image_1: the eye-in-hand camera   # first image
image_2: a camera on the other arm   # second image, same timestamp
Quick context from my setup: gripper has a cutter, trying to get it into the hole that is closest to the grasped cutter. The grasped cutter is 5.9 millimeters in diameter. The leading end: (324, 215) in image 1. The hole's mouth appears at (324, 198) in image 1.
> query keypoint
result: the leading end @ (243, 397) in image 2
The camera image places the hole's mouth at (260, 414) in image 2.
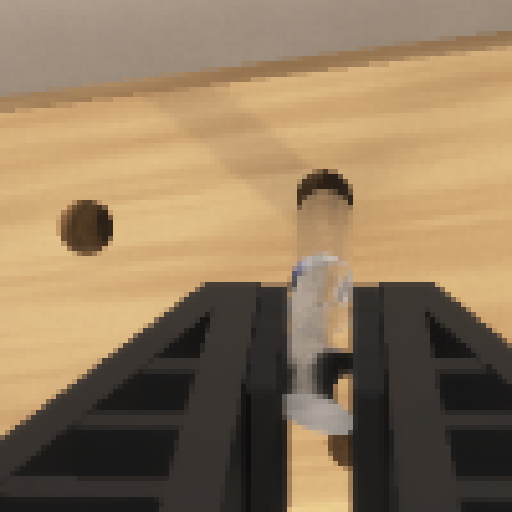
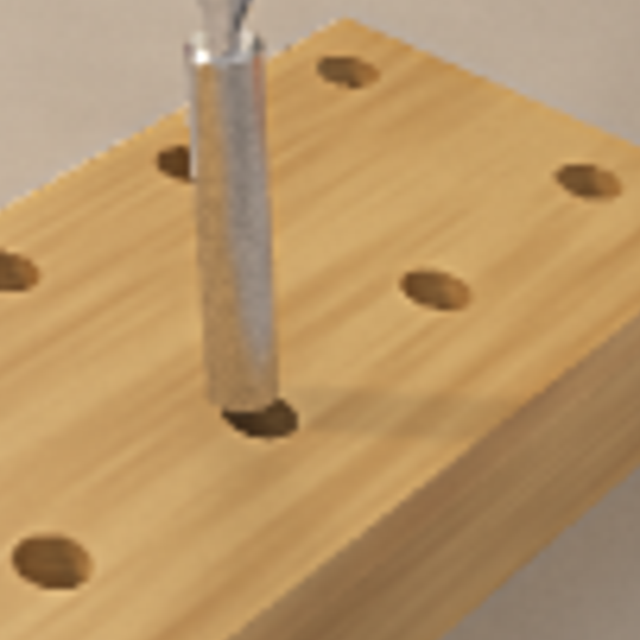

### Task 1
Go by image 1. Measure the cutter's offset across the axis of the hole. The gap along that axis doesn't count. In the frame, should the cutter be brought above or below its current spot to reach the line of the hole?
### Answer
Above
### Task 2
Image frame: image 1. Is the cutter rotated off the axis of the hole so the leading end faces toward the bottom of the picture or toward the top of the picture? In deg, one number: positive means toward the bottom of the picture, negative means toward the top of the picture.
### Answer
-10.1
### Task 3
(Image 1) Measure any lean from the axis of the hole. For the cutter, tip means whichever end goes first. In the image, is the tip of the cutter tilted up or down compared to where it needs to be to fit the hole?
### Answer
up
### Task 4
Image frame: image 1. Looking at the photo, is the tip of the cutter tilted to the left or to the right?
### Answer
To the left.
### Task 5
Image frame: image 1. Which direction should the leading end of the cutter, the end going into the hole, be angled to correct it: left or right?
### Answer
right
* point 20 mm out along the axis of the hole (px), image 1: (300, 202)
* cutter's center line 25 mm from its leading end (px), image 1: (322, 268)
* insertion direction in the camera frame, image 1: [0.08, 0.03, 1.00]
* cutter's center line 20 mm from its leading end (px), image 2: (231, 183)
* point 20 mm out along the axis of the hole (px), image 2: (302, 208)
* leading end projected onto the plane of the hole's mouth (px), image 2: (241, 403)
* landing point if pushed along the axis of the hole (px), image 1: (325, 215)
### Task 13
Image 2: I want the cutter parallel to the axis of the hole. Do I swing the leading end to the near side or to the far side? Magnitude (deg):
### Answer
0.8 degrees to the far side
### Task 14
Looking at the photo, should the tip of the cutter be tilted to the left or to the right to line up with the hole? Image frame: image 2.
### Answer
To the left.
